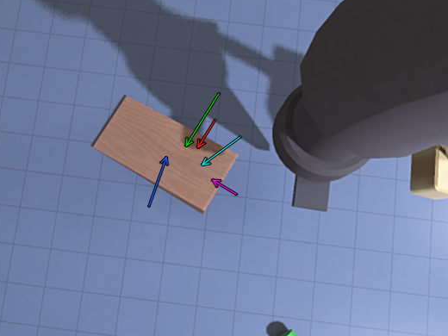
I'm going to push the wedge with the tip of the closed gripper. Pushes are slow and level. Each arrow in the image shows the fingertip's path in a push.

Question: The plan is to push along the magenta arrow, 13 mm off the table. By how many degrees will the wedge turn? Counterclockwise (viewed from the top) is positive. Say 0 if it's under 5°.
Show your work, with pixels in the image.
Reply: The push goes from (236, 194) to (212, 180).
In the image, it goes mostly left.
The center of mass is at (178, 160).
The push's line passes through the center of mass.
Pushing left, through the center of mass, slides it with almost no turn.
Answer: 0
